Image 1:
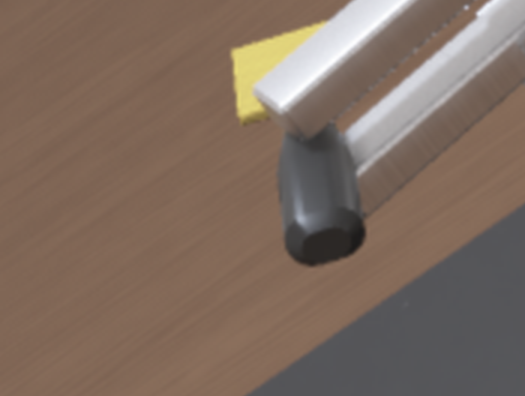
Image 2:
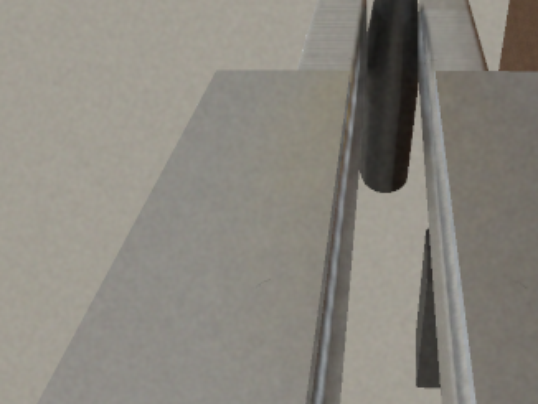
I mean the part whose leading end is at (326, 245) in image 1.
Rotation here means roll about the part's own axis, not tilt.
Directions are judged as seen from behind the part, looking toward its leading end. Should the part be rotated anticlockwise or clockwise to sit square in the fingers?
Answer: clockwise
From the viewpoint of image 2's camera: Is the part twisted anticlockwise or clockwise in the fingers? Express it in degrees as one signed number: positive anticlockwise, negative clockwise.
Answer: +17
